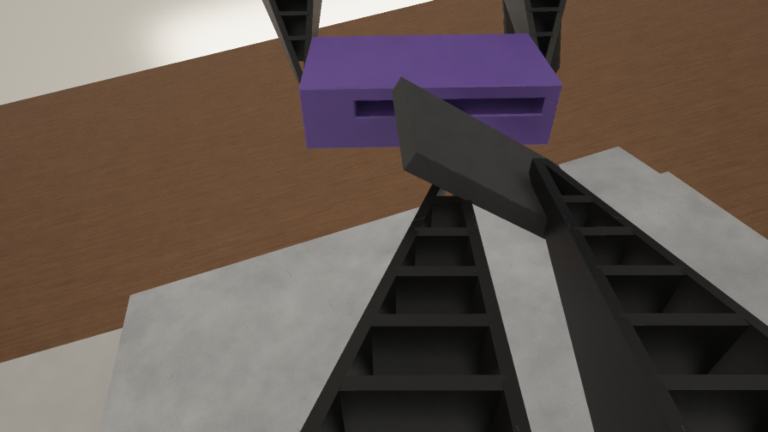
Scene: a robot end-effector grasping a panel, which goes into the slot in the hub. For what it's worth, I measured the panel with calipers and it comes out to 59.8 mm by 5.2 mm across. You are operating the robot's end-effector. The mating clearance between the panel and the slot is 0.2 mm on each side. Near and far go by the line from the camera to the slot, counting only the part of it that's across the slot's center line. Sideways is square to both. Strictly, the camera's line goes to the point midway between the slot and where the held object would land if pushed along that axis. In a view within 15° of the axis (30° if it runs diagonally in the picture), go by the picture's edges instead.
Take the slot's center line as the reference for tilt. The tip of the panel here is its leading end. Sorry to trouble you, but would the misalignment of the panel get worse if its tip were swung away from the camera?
Yes
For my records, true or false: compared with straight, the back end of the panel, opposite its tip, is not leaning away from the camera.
True
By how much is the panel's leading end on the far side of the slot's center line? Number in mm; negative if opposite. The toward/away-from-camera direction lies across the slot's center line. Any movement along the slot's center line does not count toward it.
5.2
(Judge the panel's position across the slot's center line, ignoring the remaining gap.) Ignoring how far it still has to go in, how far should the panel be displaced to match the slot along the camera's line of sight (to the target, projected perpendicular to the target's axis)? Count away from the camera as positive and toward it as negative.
-5.2 mm
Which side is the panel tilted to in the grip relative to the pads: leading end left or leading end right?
Left
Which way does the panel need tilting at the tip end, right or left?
Right
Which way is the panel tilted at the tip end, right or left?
Left
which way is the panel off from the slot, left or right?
right
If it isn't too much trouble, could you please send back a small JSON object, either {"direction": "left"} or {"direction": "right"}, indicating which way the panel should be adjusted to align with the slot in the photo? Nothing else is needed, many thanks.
{"direction": "left"}
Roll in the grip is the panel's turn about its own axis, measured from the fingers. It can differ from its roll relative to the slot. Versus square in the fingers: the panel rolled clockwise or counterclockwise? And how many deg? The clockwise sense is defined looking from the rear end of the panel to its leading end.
30.6° clockwise
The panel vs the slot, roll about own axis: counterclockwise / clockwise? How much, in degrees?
30.8° clockwise
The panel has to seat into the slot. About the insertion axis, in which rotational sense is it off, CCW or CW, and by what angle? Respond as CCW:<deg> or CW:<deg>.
CW:30.8
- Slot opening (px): [449, 108]
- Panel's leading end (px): [479, 130]
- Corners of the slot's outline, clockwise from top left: [354, 101], [545, 98], [542, 114], [355, 117]
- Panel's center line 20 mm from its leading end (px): [494, 162]
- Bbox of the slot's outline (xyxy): [354, 98, 545, 117]
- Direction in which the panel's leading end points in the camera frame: [-0.04, -0.58, 0.81]
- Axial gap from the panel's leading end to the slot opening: 9.6 mm
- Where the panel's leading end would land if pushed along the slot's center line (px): [474, 114]
